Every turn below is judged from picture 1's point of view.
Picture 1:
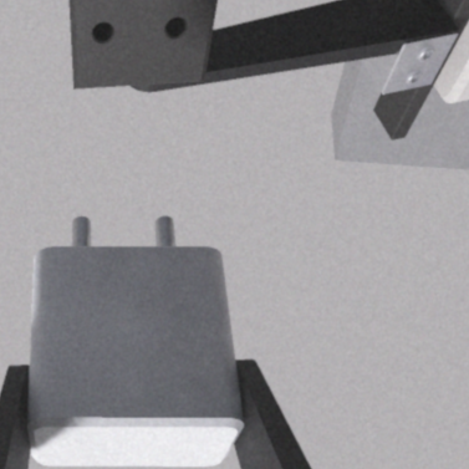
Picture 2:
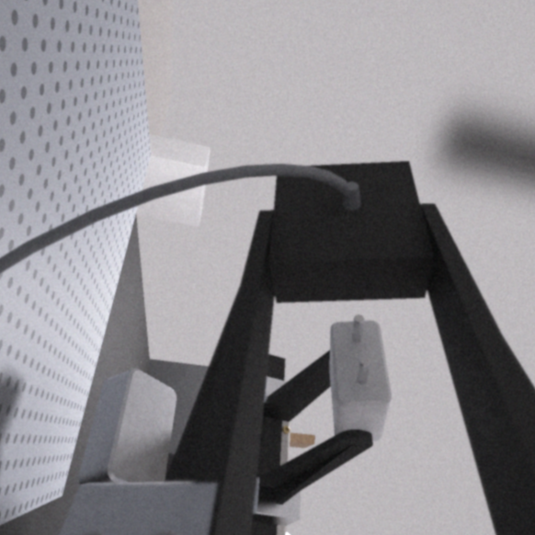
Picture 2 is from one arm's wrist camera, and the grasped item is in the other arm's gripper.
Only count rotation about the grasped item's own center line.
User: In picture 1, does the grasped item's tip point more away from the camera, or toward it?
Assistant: Away
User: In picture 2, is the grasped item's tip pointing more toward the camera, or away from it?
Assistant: Toward
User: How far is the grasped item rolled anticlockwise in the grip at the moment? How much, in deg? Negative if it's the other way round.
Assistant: -3
